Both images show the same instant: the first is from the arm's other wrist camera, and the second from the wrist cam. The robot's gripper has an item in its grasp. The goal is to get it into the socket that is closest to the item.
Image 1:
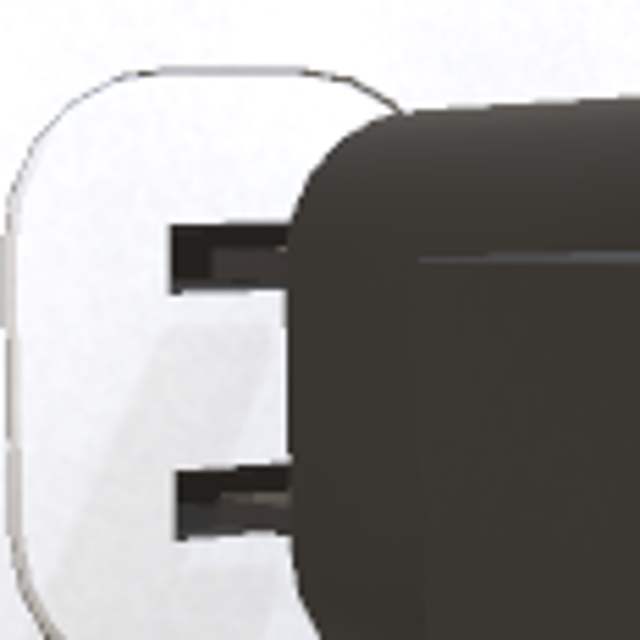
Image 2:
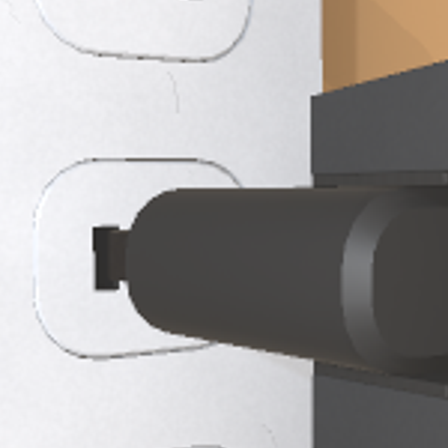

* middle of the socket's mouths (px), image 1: [246, 378]
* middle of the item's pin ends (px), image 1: [267, 384]
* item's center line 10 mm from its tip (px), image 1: [363, 391]
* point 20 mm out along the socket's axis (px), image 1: [448, 391]
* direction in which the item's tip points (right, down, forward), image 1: [-0.64, 0.00, 0.77]
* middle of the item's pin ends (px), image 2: [157, 252]
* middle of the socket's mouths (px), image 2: [151, 256]
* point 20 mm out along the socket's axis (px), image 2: [229, 262]
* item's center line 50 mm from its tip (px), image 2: [396, 272]
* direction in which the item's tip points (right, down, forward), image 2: [-0.65, 0.00, 0.76]
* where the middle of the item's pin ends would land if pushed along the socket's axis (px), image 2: [153, 252]
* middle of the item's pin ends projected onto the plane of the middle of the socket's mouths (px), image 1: [255, 383]
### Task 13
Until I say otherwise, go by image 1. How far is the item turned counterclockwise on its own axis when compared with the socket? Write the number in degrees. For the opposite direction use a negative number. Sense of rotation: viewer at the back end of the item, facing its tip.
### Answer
0
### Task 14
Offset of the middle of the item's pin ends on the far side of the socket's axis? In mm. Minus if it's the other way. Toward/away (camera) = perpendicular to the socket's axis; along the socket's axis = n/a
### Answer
0.6
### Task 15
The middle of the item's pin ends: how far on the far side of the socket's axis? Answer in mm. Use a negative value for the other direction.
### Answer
0.6
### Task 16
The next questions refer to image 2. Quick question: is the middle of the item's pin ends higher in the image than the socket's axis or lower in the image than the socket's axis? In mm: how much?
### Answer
higher, 0.6 mm
